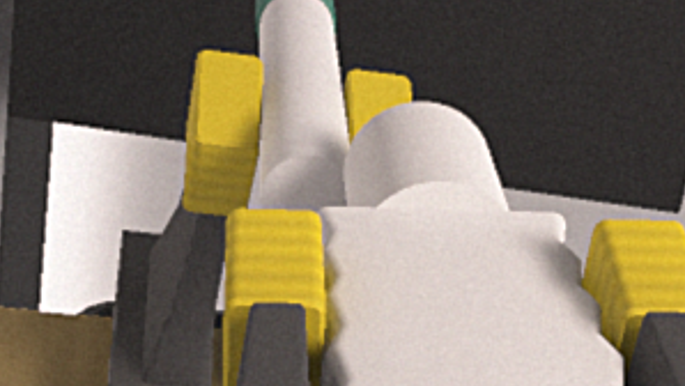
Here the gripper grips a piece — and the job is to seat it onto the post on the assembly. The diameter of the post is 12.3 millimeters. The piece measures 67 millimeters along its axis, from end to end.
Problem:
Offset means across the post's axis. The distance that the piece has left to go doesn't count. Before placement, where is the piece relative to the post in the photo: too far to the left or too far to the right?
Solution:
It's too far to the right.
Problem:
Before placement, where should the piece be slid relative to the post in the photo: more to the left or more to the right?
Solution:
It should be slid more to the left.
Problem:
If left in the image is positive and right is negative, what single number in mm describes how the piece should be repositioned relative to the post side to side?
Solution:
+14.3 mm
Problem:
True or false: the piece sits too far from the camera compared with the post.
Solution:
False
